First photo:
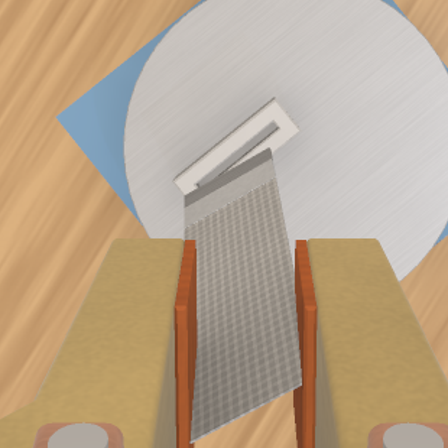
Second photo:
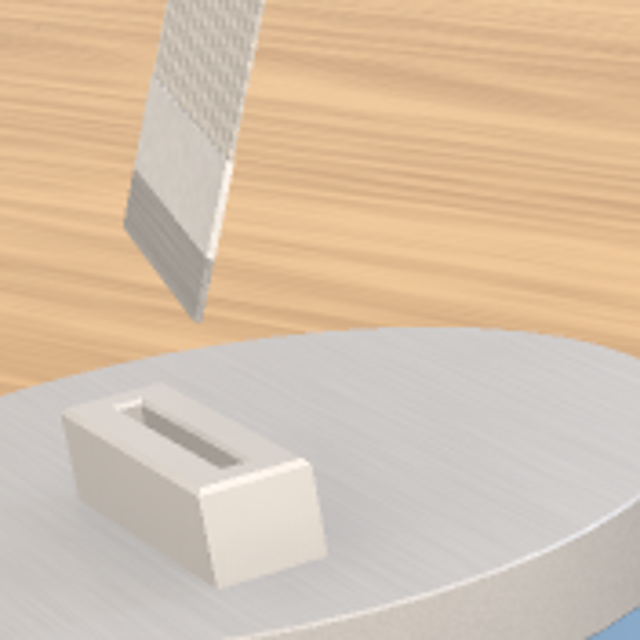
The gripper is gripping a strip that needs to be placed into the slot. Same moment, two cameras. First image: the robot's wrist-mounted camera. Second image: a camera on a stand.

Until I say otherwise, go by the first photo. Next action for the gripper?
Tilt the strip's rear end 3° left and 22° up in the image, pivoting on its tip. Roll it 7° counterclockwise, as seen from its rear end. Shift the strip 1.7 mm right and 1.4 mm up in the image. Then push it straight in.
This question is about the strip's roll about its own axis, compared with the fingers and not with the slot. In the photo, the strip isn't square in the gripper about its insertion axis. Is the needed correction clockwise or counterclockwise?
Clockwise
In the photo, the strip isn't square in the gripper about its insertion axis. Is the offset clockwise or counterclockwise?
Counterclockwise
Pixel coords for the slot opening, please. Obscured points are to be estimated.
(237,156)
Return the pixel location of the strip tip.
(227,172)
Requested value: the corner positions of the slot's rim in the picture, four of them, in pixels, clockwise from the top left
(195,184), (273,121), (278,128), (201,191)
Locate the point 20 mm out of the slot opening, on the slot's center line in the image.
(236,171)
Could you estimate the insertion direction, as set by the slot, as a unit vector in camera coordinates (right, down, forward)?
[-0.01, 0.03, 1.00]
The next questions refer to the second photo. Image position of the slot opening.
(180,432)
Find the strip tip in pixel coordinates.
(160,273)
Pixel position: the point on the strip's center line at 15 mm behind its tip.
(207,35)
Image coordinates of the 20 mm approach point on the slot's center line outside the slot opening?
(116,120)
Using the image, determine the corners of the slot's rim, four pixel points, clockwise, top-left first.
(117,406), (139,400), (246,459), (223,466)
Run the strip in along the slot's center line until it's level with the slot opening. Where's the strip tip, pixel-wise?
(194,439)
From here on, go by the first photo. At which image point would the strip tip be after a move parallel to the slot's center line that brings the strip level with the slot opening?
(228,164)
